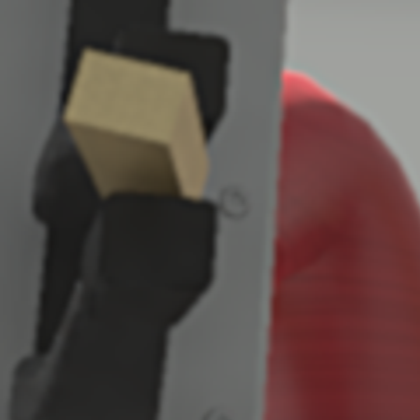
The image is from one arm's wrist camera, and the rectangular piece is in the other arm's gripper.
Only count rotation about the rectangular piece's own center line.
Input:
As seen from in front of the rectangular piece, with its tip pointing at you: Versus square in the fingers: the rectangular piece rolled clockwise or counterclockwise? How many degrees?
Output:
Clockwise, 11°
